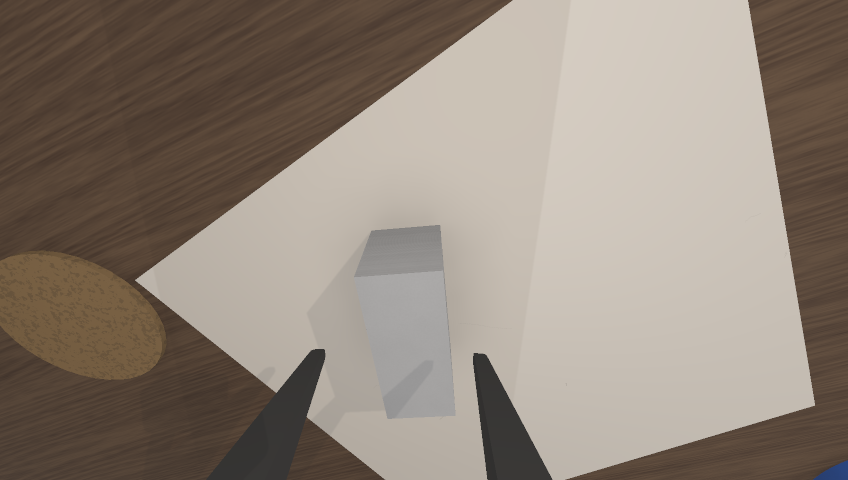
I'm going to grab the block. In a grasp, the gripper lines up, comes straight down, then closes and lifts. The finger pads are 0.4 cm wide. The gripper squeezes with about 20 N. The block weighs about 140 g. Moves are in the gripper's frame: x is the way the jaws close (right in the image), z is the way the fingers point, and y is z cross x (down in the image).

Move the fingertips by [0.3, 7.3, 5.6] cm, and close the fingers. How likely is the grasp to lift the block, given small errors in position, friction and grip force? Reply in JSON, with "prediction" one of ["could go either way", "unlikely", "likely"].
{"prediction": "could go either way"}

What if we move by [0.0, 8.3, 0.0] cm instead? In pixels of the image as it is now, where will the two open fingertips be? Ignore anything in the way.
[344, 469] and [459, 472]

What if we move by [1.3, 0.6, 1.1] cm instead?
[362, 343] and [497, 347]

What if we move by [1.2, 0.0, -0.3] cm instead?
[354, 358] and [506, 362]

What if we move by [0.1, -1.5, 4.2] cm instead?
[347, 264] and [467, 267]

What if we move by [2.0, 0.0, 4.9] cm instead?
[388, 282] and [499, 285]

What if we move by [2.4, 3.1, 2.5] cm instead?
[393, 359] and [508, 362]

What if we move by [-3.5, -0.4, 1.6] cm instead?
[254, 316] and [389, 319]

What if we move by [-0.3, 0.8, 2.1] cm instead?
[333, 331] and [459, 334]
